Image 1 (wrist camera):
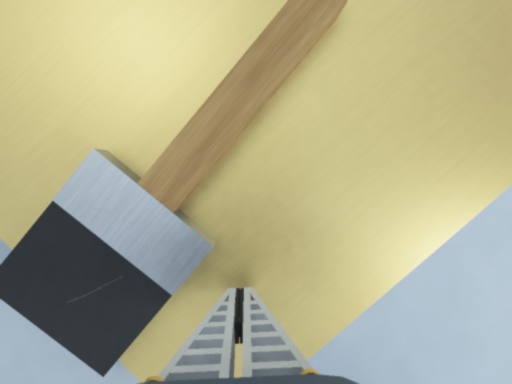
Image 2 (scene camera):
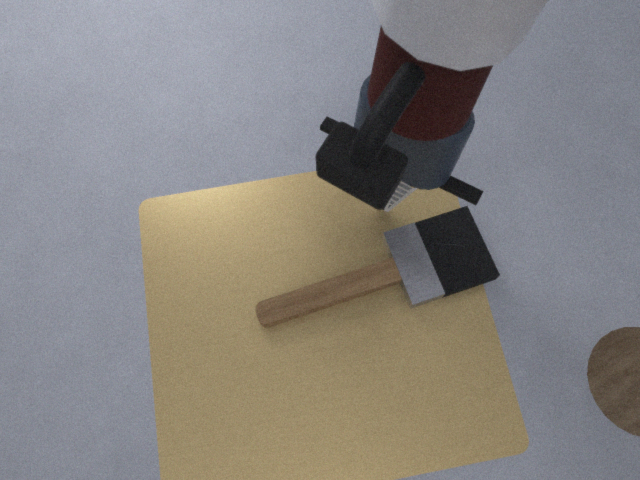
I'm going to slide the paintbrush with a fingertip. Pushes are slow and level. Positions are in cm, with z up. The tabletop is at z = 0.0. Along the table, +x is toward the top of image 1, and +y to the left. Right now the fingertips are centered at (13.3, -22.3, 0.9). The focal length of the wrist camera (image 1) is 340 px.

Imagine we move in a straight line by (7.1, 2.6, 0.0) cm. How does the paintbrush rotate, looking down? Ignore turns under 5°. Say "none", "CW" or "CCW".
CCW

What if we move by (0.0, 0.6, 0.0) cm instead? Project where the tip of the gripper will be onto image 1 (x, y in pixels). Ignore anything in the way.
(225, 297)
